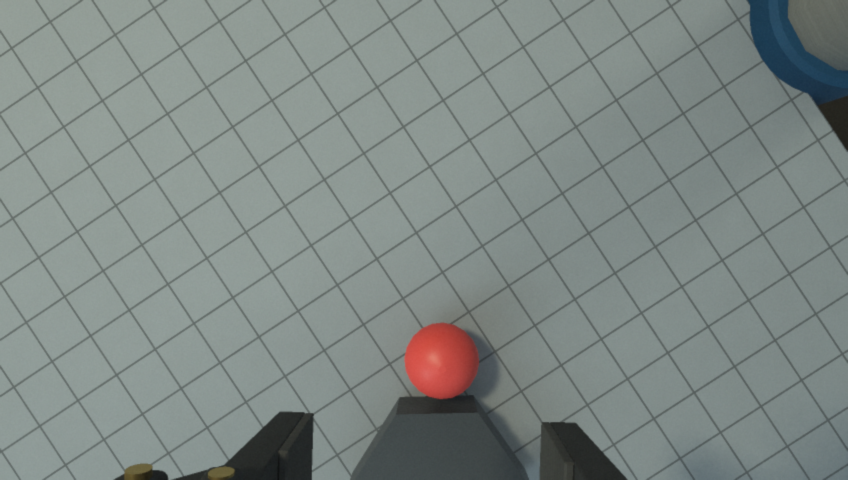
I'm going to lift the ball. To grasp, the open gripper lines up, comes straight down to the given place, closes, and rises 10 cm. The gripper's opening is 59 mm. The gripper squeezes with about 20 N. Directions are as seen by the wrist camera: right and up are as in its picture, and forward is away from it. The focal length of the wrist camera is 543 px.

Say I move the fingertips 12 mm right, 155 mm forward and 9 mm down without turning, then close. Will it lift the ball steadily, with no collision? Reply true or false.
true

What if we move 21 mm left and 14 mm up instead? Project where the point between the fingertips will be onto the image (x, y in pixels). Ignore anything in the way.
[344, 405]

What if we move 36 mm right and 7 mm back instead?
[570, 470]

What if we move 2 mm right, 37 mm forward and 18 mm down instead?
[431, 468]

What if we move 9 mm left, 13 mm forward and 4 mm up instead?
[395, 428]

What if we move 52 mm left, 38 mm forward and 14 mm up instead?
[268, 370]

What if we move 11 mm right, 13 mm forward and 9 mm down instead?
[464, 474]

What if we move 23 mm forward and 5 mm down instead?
[425, 445]

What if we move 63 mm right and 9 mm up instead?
[666, 423]
